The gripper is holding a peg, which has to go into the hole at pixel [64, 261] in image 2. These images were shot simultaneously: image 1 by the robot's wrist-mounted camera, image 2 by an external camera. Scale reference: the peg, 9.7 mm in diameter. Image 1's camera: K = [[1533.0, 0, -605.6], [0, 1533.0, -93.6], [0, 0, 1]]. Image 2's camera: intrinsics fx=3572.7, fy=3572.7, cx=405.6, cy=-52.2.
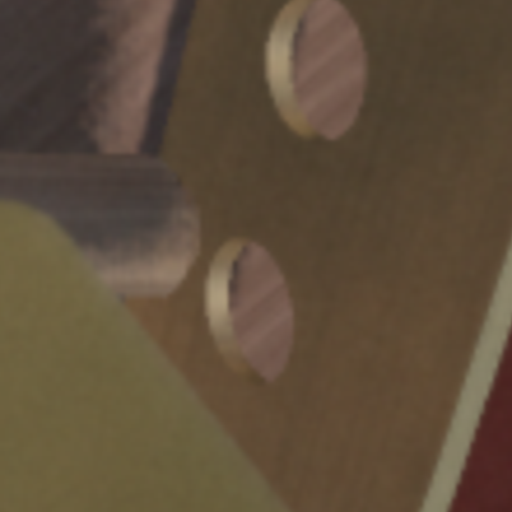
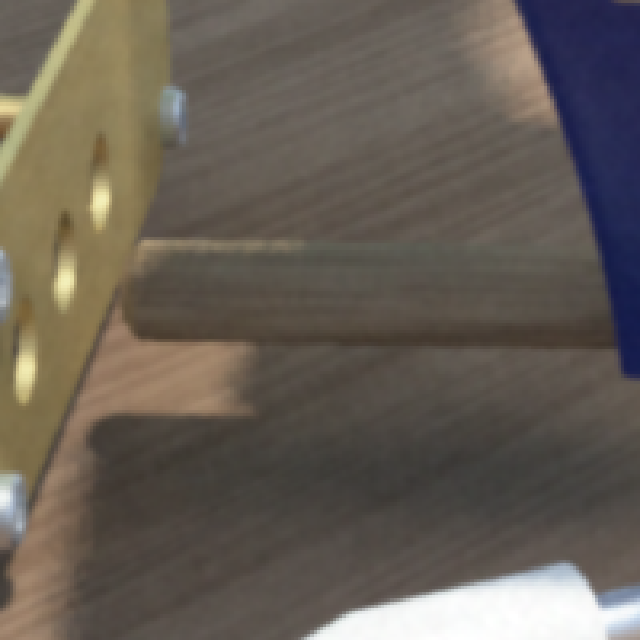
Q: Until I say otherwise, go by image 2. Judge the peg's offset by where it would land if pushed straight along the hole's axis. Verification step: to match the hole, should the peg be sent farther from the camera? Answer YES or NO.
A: YES
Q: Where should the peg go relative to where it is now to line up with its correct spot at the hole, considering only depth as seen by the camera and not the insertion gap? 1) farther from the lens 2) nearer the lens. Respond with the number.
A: 1
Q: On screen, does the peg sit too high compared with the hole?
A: No
